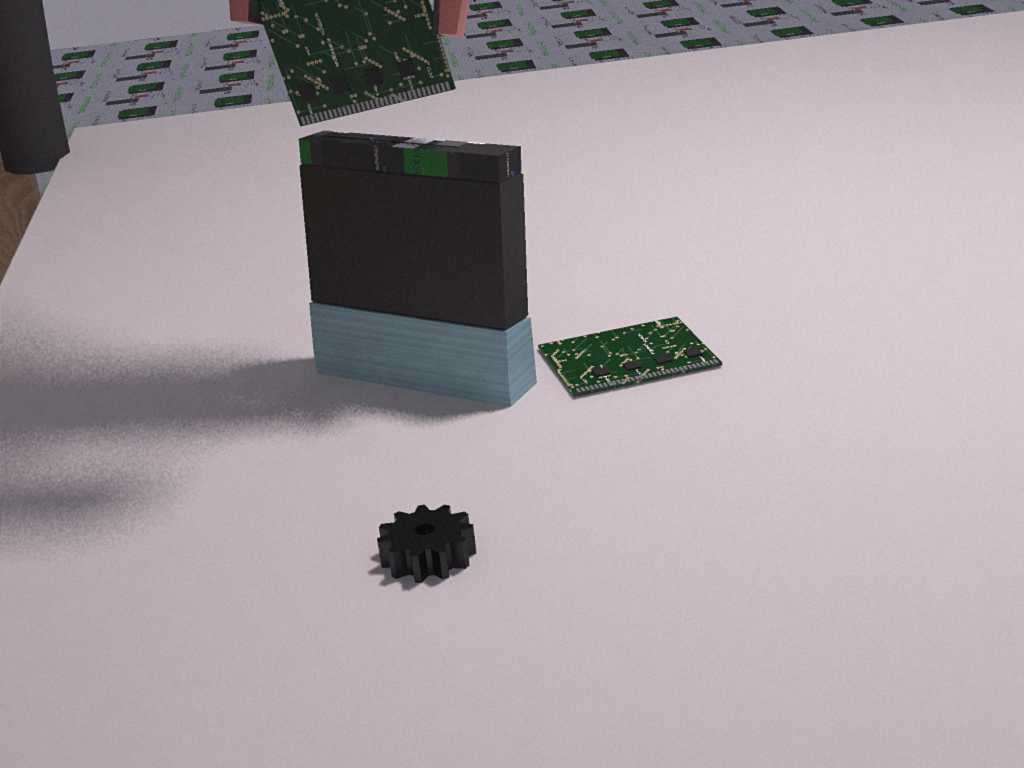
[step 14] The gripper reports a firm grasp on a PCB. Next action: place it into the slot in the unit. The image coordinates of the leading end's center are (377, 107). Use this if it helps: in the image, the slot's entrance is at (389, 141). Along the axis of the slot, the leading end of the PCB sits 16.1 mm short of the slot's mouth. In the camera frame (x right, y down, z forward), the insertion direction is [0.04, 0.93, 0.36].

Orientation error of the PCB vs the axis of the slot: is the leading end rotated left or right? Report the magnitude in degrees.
right, 14 deg
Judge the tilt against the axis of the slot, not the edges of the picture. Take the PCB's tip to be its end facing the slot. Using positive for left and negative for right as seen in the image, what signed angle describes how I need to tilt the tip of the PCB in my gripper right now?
14°
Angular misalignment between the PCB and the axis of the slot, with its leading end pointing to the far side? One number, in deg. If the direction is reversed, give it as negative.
7
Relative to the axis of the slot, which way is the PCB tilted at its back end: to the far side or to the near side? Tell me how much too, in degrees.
near side, 7 deg
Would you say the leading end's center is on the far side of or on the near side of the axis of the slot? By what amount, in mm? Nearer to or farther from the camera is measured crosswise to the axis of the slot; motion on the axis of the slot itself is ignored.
near side, 10 mm
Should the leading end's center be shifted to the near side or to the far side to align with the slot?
far side
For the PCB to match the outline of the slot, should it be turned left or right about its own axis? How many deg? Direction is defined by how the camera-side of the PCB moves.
left, 23 deg
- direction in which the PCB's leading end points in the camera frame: [0.27, 0.84, 0.48]
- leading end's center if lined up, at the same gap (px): (386, 102)
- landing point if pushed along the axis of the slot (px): (380, 146)
